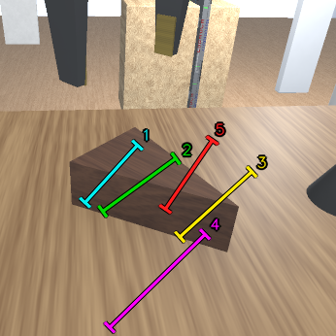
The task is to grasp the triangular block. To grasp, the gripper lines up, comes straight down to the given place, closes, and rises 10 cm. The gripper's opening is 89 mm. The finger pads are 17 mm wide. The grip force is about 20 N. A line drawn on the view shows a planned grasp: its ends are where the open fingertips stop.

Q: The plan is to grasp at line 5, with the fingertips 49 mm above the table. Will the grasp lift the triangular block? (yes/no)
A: no
